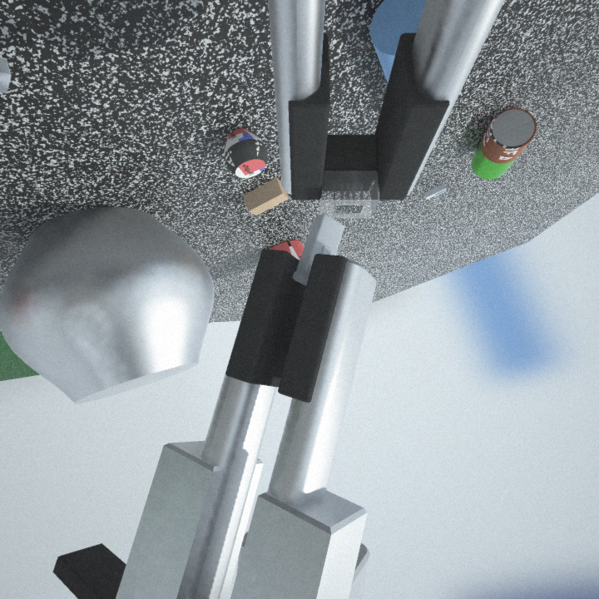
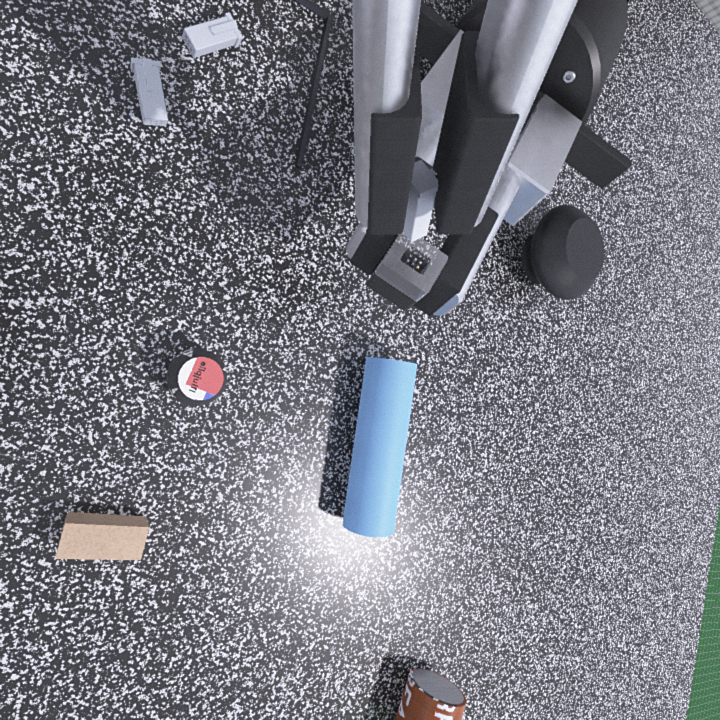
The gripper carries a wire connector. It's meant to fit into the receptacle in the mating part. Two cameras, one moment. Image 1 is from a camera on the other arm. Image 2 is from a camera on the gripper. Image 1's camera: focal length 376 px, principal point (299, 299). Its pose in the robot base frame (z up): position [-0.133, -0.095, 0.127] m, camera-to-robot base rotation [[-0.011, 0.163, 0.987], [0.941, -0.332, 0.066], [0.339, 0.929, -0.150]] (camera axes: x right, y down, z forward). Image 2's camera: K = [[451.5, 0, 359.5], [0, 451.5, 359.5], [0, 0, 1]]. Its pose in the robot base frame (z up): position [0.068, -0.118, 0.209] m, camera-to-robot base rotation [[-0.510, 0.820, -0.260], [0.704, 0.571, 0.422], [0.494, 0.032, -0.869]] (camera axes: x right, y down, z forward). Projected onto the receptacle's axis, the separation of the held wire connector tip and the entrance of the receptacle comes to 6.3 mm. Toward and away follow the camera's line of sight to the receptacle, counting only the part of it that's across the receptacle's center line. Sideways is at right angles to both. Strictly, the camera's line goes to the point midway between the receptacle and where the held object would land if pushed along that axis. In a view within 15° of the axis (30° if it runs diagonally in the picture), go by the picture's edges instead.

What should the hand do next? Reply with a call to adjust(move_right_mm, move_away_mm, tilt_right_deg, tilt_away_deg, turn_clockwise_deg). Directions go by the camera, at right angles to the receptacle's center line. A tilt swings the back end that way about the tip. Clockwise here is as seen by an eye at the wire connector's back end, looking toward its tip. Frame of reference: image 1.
adjust(6.5, 5.6, 17, 7, -32)
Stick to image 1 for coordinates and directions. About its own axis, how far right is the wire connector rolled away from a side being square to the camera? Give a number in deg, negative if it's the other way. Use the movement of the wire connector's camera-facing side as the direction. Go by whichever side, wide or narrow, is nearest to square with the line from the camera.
+28.6
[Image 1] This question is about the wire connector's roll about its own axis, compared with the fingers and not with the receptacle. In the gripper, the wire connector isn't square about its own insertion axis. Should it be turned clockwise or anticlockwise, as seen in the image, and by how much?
clockwise, 29.3°
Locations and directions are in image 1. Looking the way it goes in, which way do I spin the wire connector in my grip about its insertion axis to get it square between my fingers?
Clockwise
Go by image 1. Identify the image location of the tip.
(329, 221)
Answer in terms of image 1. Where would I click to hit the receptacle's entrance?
(348, 209)
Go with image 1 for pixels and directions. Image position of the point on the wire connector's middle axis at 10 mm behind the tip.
(320, 248)
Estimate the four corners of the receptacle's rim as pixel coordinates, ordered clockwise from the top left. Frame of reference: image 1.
(335, 205), (363, 205), (360, 213), (333, 213)
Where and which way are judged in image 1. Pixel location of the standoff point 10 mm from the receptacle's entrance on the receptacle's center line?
(348, 237)
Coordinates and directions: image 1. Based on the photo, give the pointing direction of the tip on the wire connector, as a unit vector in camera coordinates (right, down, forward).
[0.30, -0.92, 0.24]
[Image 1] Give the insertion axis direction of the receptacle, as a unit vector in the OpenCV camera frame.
[0.00, -0.99, 0.16]
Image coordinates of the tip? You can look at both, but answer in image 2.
(411, 229)
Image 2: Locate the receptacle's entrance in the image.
(416, 259)
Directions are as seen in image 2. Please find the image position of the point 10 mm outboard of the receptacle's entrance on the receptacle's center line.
(426, 248)
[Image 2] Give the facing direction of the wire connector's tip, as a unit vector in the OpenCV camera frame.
[-0.01, 0.39, 0.92]
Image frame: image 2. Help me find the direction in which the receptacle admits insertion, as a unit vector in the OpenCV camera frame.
[-0.23, 0.16, 0.96]
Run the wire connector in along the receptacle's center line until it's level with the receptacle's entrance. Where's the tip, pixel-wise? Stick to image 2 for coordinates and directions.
(405, 237)
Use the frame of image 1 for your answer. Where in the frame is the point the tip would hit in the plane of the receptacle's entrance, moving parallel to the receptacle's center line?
(329, 203)
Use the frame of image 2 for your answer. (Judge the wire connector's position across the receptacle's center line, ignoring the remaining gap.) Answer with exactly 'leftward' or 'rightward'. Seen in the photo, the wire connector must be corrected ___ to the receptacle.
rightward
